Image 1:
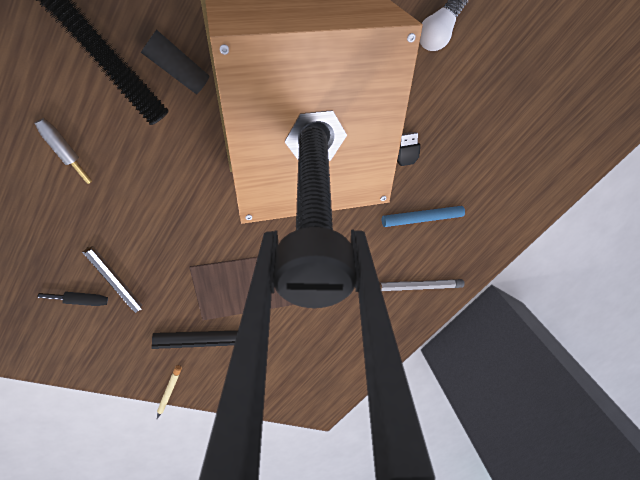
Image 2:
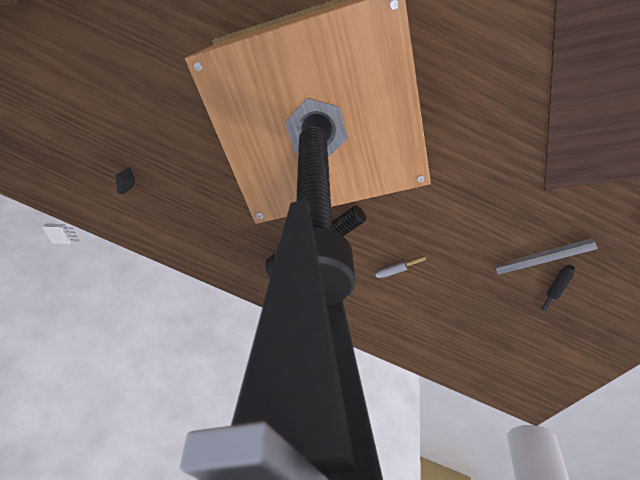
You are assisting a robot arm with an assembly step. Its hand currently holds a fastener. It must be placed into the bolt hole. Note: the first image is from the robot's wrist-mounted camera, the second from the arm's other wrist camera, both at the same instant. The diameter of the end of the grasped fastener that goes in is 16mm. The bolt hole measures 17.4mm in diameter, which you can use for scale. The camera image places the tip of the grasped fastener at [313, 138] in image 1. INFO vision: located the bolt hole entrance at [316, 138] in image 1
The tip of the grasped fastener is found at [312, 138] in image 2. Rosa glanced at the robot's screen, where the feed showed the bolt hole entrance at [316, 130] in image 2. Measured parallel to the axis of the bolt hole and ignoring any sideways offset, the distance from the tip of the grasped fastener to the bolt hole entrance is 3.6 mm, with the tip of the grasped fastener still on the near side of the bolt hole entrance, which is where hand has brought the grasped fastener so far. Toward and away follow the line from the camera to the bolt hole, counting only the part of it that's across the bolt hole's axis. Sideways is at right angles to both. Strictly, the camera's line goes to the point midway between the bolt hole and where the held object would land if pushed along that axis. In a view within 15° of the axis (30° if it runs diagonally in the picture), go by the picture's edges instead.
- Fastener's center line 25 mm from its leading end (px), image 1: [313, 163]
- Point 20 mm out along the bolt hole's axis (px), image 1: [324, 157]
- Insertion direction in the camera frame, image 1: [-0.24, -0.69, 0.68]
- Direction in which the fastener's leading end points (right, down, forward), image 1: [-0.02, -0.71, 0.70]
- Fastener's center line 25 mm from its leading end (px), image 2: [313, 164]
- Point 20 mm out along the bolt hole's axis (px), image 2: [314, 142]
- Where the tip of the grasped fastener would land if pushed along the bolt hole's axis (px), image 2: [313, 136]
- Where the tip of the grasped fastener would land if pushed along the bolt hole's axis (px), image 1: [311, 134]
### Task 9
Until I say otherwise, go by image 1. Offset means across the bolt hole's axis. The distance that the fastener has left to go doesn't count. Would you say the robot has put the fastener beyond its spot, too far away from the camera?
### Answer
No
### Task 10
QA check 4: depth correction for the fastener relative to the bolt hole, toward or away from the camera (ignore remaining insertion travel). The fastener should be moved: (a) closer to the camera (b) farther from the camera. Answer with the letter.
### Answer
b
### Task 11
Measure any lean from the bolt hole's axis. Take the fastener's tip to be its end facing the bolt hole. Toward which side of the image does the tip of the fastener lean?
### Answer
Right
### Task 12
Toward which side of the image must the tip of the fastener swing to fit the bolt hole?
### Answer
Left
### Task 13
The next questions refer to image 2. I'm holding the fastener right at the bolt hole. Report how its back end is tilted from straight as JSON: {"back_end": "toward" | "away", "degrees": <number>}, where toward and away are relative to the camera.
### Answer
{"back_end": "away", "degrees": 11}
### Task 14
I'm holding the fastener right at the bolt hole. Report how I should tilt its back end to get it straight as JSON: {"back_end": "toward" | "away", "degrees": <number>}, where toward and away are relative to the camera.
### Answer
{"back_end": "toward", "degrees": 11}
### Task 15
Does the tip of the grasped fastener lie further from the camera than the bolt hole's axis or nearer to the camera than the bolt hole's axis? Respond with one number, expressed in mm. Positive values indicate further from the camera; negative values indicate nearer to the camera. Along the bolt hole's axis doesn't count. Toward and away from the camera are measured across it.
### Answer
+4
